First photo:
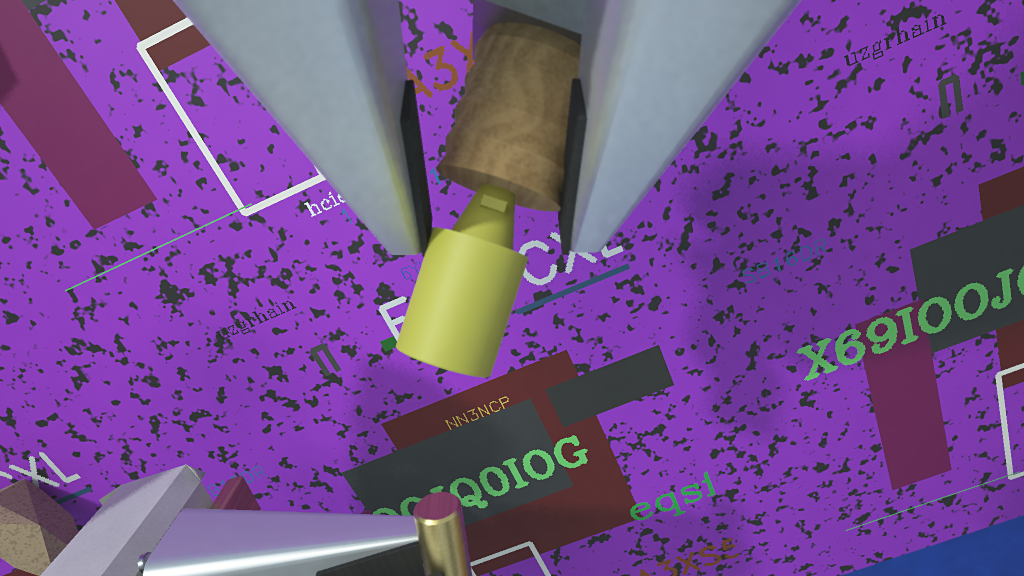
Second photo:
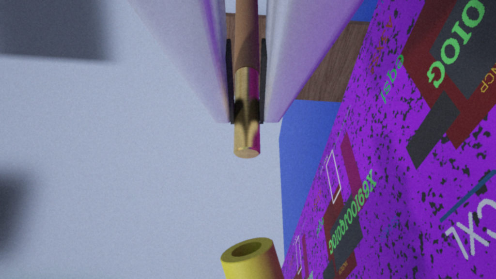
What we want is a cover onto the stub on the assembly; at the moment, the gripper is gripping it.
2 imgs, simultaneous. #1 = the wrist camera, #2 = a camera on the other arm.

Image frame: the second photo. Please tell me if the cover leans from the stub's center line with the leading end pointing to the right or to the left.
Left
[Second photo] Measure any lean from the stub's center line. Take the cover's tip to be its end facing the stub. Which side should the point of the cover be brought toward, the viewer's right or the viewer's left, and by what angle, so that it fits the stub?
The viewer's right, 17°
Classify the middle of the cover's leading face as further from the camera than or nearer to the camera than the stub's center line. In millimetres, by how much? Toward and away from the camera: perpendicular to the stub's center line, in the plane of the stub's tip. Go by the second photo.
Further, 6.1 mm
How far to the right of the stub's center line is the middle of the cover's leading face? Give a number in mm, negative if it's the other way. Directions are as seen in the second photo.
-0.2
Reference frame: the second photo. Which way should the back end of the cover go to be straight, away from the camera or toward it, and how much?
Toward the camera, 25 degrees.
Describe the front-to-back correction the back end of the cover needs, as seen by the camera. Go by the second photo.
Leaning toward the camera
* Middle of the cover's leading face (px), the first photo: (443, 361)
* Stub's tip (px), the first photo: (437, 505)
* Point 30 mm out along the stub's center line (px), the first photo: (416, 383)
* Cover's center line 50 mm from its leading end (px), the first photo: (520, 121)
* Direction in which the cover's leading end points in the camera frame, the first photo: [-0.31, 0.95, 0.00]
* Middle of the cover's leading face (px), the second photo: (246, 249)
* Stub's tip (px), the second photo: (246, 154)
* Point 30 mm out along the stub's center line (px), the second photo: (247, 234)
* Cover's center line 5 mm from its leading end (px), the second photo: (250, 262)
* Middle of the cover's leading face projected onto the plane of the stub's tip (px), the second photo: (246, 159)
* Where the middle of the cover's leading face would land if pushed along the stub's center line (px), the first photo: (464, 502)
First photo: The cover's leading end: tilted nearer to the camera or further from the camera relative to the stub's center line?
Nearer
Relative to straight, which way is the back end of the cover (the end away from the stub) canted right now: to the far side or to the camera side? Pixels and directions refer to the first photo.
Far side
